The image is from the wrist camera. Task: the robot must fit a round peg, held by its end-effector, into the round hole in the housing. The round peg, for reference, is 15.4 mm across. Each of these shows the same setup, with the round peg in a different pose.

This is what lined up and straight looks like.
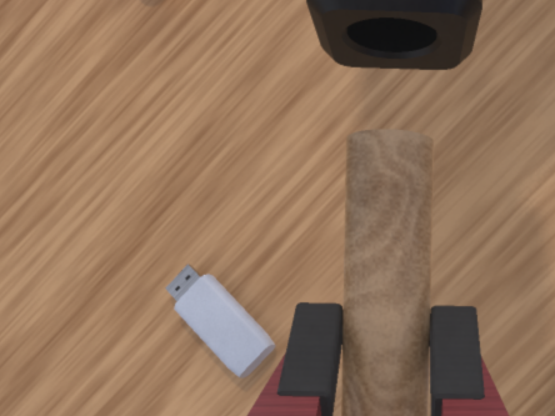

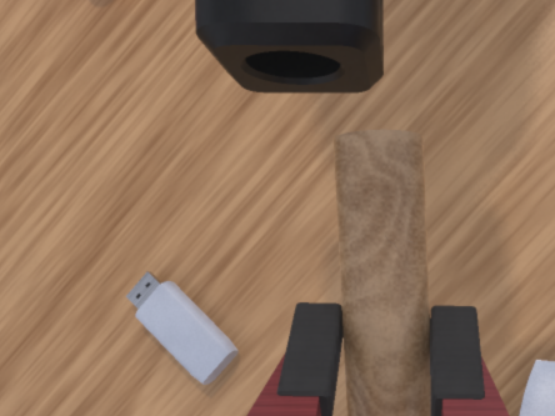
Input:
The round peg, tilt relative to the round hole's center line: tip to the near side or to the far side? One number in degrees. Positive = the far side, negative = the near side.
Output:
-2
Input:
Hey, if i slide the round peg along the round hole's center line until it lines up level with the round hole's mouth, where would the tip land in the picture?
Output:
[377, 69]
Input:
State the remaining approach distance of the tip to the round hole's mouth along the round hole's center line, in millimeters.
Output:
11.6 mm

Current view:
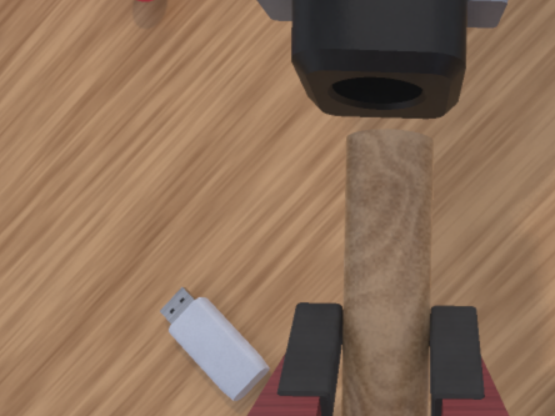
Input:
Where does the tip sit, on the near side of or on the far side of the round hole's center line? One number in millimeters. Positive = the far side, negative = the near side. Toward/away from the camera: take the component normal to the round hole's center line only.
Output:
-0.5
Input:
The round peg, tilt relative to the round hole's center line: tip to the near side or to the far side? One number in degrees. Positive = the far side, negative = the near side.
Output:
0
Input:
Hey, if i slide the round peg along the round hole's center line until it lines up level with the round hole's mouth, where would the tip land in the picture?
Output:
[391, 94]
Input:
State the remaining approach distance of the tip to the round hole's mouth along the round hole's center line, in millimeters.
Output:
8.1 mm

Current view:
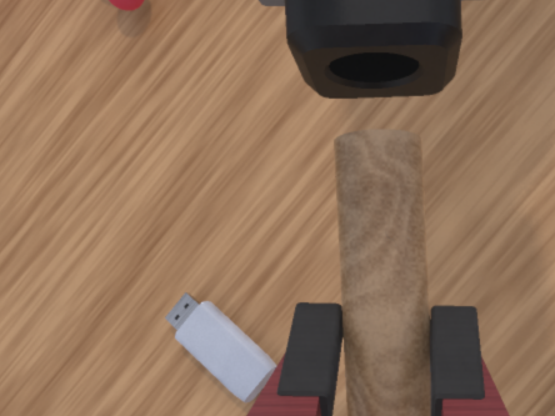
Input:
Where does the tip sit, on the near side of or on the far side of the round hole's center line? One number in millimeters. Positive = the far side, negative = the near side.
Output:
0.0
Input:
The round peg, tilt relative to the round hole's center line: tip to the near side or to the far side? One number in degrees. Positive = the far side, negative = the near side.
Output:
0
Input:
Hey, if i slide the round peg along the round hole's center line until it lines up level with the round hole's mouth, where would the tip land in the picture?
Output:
[374, 71]
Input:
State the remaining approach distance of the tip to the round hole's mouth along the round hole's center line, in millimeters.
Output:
12.0 mm

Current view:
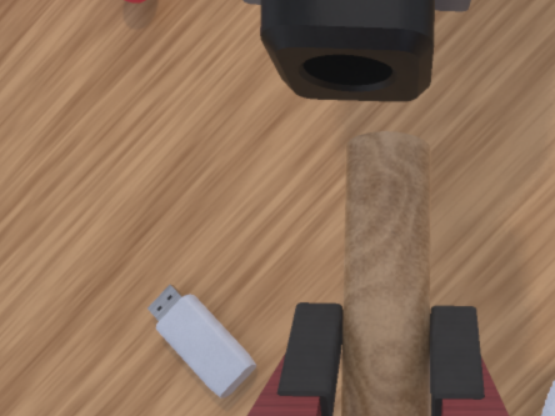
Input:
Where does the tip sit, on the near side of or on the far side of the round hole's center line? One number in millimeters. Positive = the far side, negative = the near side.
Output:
2.7
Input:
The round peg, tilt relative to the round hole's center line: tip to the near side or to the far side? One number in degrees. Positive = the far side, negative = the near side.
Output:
8
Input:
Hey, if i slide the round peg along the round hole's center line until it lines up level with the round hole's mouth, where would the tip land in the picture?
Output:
[389, 82]
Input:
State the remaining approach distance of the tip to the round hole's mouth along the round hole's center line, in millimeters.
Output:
12.1 mm

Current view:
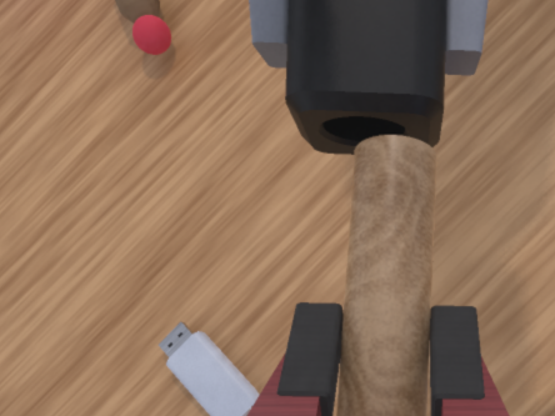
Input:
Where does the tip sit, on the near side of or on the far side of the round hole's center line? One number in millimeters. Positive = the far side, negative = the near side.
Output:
-3.8
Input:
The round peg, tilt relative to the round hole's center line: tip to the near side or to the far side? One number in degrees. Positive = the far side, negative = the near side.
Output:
10
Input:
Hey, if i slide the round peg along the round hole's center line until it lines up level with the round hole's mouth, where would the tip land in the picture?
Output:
[396, 127]
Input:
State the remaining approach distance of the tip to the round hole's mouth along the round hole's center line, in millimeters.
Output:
5.3 mm
